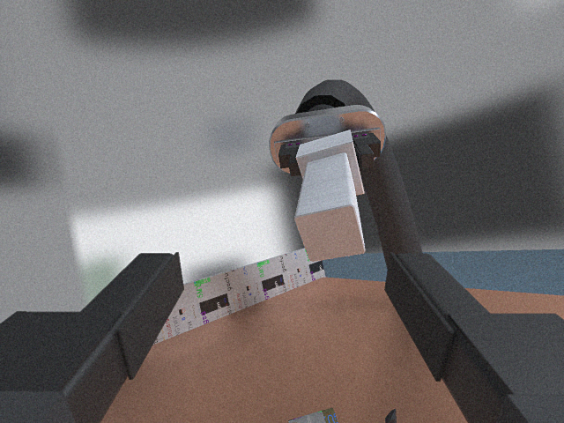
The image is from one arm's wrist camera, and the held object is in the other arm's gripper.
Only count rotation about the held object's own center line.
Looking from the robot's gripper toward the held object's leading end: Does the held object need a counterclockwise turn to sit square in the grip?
Yes

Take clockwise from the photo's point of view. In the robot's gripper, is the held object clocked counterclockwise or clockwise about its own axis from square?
Counterclockwise

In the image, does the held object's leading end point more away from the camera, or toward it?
Toward

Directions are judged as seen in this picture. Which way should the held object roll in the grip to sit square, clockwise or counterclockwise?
Clockwise
